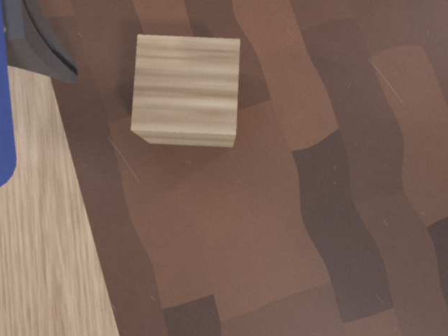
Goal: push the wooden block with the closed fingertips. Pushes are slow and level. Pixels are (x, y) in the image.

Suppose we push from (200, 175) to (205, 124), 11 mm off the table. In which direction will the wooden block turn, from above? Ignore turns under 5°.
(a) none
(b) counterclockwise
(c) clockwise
b
